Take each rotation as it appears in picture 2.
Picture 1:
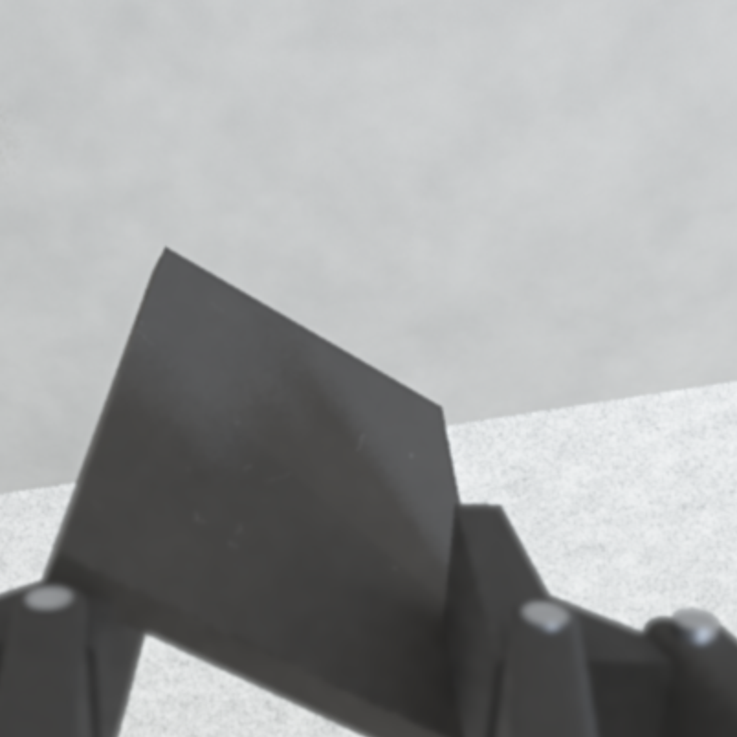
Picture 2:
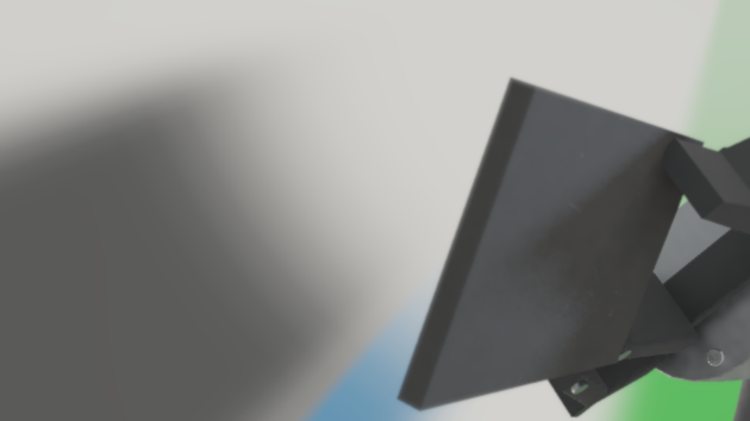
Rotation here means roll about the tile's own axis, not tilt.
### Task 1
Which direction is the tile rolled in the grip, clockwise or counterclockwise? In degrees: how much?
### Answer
counterclockwise, 29 degrees
